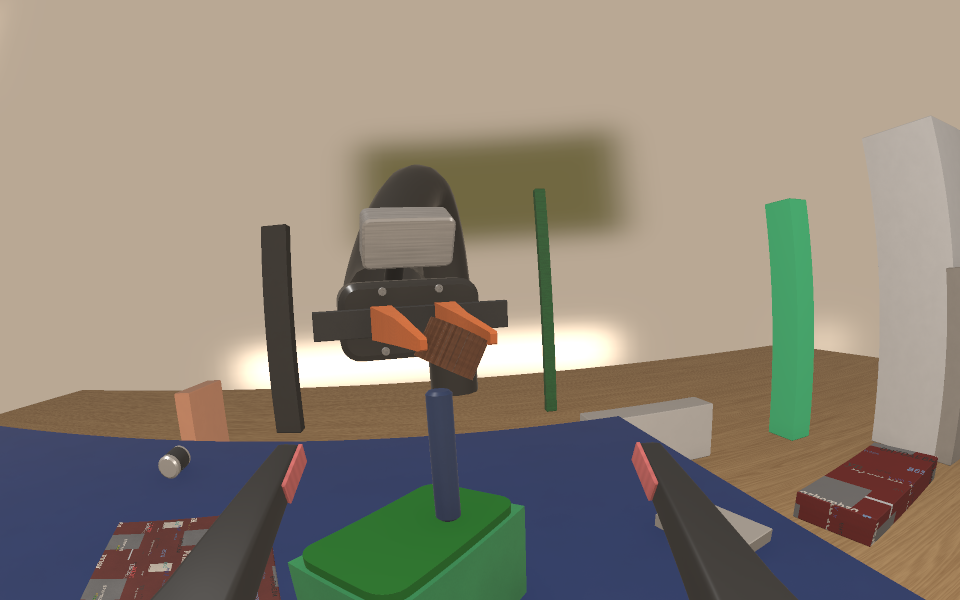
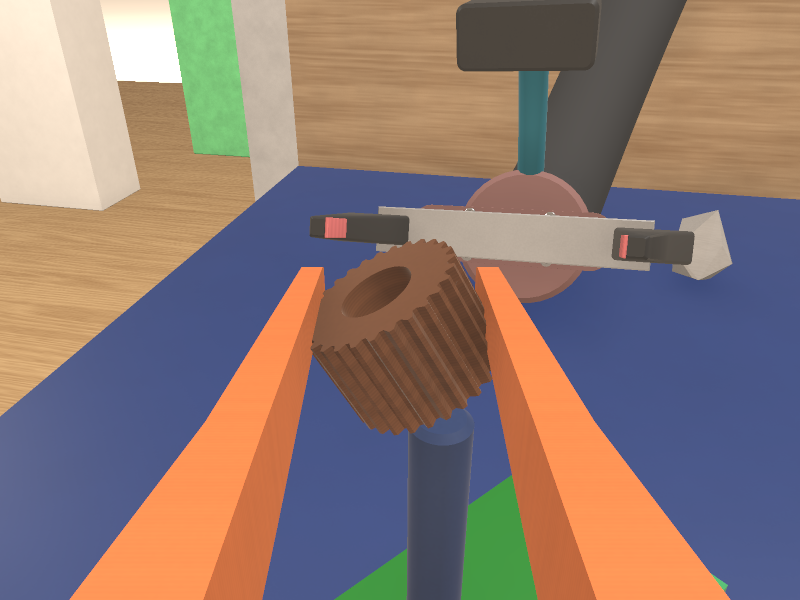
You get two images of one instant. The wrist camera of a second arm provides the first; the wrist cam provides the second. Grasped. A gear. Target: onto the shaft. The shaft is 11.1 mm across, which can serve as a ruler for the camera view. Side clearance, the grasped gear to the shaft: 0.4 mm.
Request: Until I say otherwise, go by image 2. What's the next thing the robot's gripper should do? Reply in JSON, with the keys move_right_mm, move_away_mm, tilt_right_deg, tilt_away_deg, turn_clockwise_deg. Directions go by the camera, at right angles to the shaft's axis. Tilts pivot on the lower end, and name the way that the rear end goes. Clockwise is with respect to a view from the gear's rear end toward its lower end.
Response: {"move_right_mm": 2.5, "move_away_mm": 0.1, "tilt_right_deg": 28, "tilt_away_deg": 3, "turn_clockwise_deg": 0}
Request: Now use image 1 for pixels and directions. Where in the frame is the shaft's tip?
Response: (438, 390)
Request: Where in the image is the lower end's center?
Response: (443, 367)
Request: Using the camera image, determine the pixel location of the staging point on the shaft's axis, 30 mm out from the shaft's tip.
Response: (433, 317)
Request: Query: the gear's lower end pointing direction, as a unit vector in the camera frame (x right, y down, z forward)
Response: [-0.39, 0.91, -0.13]
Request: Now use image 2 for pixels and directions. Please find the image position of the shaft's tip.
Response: (441, 416)
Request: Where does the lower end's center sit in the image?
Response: (427, 372)
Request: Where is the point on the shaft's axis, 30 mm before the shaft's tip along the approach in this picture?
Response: (448, 254)
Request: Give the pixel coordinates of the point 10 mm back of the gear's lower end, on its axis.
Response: (398, 326)
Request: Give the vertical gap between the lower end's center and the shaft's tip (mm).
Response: 9.1
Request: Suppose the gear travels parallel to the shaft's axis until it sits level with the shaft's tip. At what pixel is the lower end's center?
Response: (426, 416)
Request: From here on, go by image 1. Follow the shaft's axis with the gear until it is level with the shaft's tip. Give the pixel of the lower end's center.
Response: (444, 389)
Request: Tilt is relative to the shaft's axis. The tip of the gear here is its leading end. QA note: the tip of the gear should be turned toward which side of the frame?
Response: Right
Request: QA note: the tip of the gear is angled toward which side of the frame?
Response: Left
